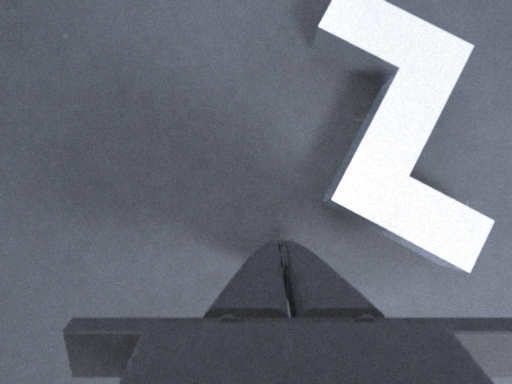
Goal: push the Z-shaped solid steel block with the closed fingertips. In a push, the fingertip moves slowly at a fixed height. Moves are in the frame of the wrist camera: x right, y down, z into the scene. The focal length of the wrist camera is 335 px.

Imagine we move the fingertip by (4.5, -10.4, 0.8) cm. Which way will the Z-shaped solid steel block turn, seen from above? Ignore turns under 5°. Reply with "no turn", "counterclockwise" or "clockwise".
clockwise

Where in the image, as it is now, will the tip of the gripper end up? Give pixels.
(384, 9)

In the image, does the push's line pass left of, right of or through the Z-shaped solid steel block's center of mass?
Left of it
